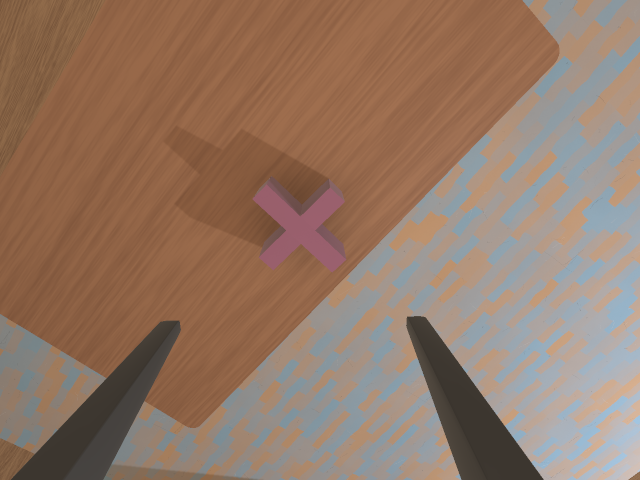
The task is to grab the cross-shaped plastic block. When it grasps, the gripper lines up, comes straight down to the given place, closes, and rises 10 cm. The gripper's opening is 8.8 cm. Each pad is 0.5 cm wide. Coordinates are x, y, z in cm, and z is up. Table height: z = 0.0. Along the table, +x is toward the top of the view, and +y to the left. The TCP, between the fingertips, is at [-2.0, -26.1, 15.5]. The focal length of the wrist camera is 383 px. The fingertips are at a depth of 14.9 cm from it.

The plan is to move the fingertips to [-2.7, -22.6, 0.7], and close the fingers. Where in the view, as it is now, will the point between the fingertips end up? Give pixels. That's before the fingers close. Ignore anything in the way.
[258, 225]

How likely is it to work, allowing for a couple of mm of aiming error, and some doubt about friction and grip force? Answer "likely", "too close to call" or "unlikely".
unlikely

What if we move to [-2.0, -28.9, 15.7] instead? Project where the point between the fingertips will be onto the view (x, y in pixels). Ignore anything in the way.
[366, 325]

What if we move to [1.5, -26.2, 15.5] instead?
[294, 237]

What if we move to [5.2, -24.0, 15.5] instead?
[224, 131]

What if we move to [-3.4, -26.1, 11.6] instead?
[298, 304]

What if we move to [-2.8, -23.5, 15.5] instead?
[228, 340]

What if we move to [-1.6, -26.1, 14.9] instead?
[295, 306]

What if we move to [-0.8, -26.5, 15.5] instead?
[303, 295]

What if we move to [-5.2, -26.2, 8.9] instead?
[303, 308]
